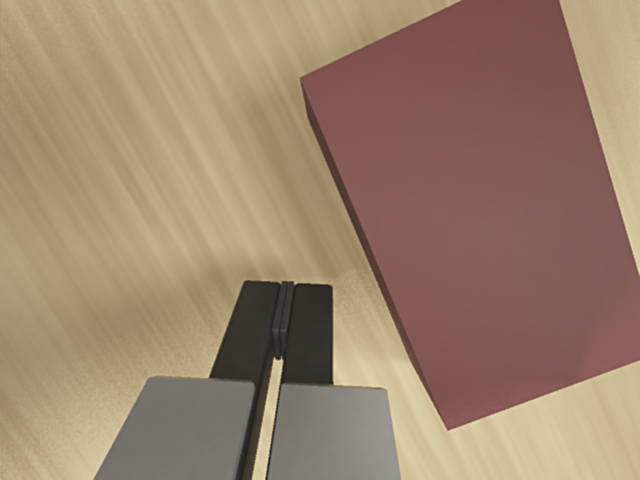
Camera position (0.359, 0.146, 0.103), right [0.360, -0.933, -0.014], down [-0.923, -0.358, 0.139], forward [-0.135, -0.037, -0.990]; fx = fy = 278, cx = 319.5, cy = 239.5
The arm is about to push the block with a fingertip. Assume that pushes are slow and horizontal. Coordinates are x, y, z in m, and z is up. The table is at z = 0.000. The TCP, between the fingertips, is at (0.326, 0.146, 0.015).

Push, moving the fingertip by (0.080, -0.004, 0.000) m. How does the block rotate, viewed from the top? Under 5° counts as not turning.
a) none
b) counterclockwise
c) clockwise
c

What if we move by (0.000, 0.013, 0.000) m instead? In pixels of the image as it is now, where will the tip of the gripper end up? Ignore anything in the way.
(253, 282)
